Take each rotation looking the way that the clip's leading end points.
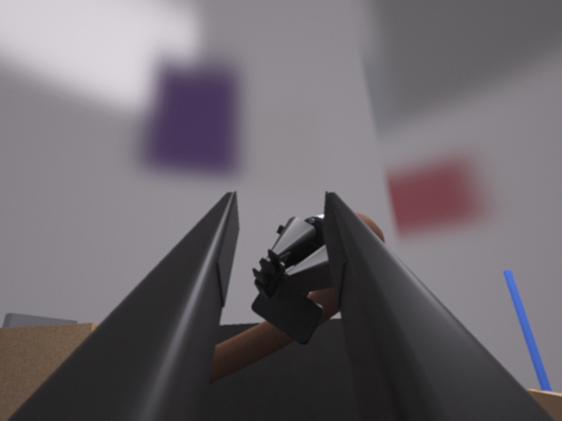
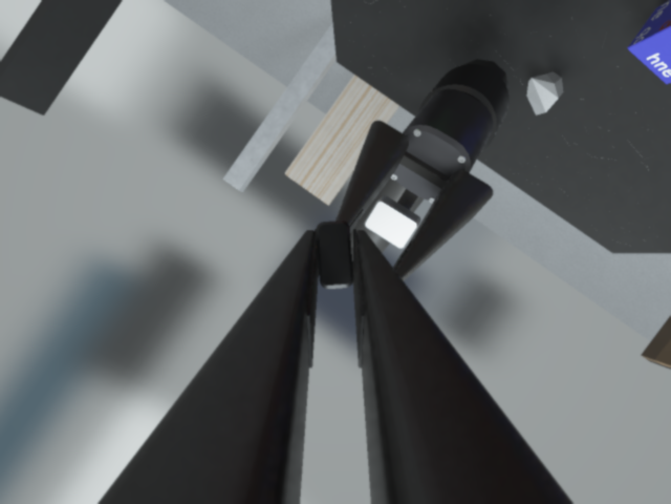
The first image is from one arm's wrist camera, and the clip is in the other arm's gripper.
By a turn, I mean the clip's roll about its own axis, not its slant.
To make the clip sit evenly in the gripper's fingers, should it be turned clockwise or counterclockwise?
clockwise
